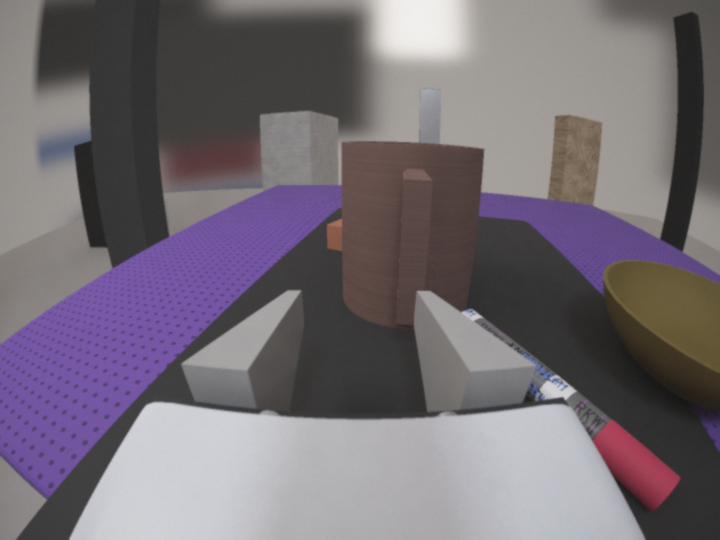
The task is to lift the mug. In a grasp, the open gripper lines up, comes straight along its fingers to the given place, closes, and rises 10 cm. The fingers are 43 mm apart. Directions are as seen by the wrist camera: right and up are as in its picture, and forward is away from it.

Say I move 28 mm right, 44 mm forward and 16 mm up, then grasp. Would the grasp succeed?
Yes.

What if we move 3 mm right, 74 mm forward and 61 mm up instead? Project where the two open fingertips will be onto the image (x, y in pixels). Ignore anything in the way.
(329, 194) and (399, 194)
